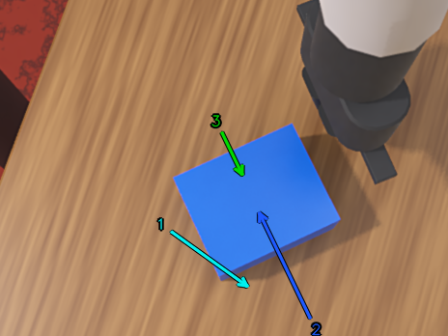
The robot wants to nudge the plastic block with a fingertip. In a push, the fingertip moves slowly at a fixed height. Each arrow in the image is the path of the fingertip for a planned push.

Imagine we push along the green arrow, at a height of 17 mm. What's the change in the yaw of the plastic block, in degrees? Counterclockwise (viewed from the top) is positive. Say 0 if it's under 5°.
0
